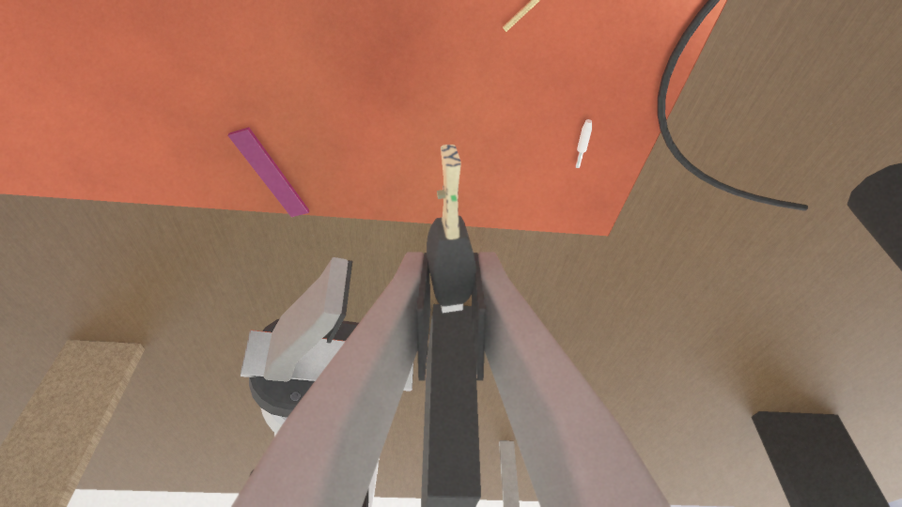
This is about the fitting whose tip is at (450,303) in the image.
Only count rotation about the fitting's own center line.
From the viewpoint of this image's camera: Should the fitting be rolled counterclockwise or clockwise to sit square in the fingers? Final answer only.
Clockwise
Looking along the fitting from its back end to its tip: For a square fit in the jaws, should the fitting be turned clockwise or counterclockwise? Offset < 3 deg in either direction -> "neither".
Clockwise
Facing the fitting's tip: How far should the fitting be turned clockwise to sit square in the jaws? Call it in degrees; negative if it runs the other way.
-10
